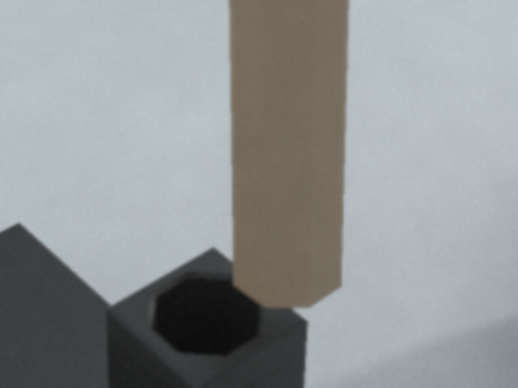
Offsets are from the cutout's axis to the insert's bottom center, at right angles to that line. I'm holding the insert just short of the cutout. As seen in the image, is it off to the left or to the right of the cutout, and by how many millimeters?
To the right, 9 mm

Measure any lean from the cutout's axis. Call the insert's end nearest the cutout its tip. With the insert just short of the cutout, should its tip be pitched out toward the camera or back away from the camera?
Back away from the camera

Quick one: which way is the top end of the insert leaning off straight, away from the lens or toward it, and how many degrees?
Away from the lens, 2°

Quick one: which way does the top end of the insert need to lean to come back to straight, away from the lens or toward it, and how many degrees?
Toward the lens, 2°

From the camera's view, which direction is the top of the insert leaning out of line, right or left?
Left
